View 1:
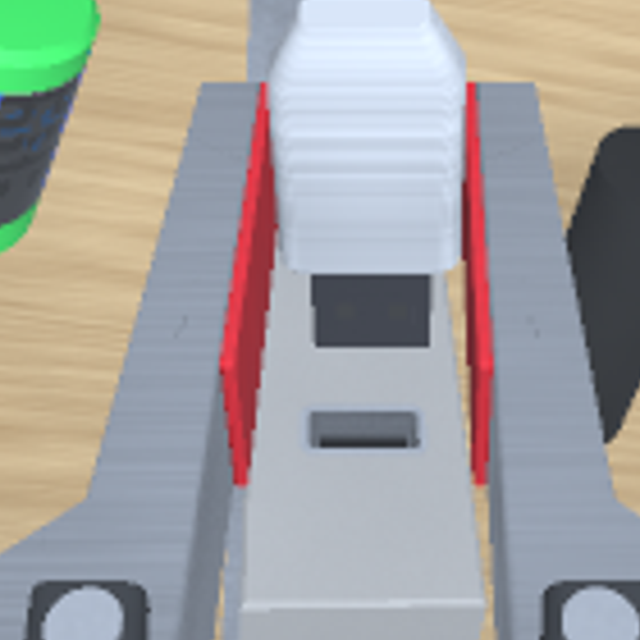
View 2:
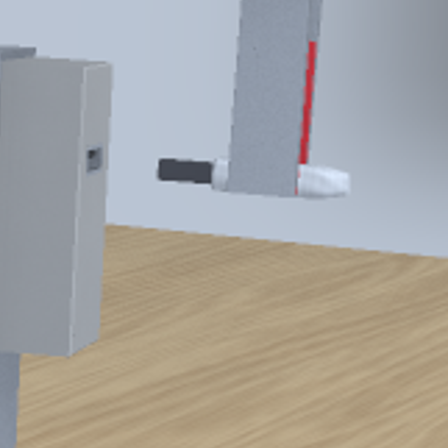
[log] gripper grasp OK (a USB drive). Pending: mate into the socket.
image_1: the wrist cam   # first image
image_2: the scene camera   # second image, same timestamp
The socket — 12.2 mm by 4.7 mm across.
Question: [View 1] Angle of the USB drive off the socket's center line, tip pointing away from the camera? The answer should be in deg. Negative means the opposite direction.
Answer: 0
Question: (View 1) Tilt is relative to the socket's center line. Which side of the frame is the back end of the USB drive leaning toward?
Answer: Left
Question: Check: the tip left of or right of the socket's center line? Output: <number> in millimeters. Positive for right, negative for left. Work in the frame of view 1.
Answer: 0
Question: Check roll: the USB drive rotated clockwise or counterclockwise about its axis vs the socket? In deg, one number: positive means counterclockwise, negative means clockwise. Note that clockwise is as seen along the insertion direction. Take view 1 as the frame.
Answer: -4
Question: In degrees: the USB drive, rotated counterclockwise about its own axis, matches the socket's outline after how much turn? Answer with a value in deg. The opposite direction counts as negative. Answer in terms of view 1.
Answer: 4
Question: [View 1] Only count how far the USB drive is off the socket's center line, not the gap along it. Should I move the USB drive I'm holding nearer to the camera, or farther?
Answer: I should move it nearer.
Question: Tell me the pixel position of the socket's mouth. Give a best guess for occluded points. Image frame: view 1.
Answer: (363, 429)
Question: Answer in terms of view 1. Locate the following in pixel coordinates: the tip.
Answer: (372, 332)
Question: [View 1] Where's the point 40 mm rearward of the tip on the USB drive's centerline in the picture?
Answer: (365, 19)
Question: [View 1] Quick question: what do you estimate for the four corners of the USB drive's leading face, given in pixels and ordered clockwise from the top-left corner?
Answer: (316, 316), (430, 316), (430, 349), (314, 349)
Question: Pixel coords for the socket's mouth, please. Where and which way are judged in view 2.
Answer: (94, 159)
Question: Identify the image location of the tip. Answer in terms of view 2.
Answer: (161, 169)
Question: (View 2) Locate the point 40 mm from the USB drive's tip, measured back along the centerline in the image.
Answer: (344, 184)
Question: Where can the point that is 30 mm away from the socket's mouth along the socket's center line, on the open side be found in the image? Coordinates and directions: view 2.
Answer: (229, 169)
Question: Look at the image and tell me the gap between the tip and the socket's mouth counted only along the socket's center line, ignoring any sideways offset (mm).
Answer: 15 mm
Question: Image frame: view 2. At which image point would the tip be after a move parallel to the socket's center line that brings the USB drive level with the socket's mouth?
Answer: (94, 163)
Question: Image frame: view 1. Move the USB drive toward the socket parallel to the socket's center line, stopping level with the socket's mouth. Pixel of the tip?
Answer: (362, 422)
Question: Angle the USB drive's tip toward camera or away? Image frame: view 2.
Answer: away
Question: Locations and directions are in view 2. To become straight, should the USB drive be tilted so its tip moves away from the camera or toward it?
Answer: It should be tilted so its tip moves away from the camera.
